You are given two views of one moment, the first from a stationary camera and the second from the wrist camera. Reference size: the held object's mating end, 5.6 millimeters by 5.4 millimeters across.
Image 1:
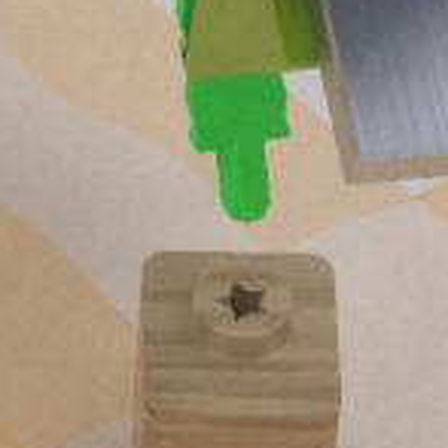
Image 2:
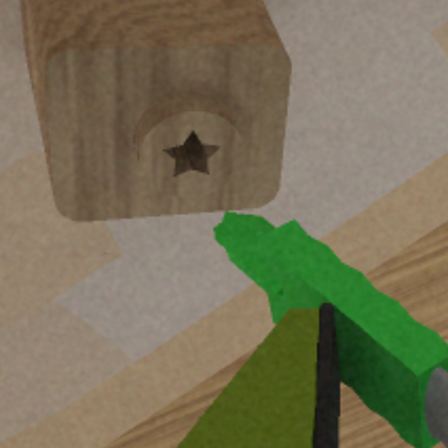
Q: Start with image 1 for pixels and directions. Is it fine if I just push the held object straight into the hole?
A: No. Swing the held object's rear end 10° right and 19° closer to the camera, pivoting on its tip. Turn it 11° clockwise, as seen from its rear end. Shift the held object 1.3 mm closer to the camera. Then guide it straight in.
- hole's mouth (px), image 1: (243, 301)
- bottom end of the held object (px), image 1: (248, 218)
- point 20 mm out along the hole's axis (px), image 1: (254, 176)
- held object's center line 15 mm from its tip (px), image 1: (235, 97)
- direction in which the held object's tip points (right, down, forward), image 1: [0.12, 0.86, 0.50]
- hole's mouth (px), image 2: (192, 155)
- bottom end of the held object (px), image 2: (228, 224)
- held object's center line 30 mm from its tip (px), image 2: (412, 381)
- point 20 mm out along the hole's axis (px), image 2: (232, 277)
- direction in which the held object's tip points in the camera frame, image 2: [-0.63, -0.54, 0.56]
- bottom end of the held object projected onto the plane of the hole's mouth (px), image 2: (203, 154)
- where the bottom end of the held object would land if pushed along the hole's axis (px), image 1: (242, 293)

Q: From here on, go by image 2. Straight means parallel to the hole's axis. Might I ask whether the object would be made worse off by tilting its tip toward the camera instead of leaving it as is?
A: No

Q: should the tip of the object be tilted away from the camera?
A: no

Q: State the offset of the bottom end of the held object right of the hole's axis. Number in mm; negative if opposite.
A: 1.3
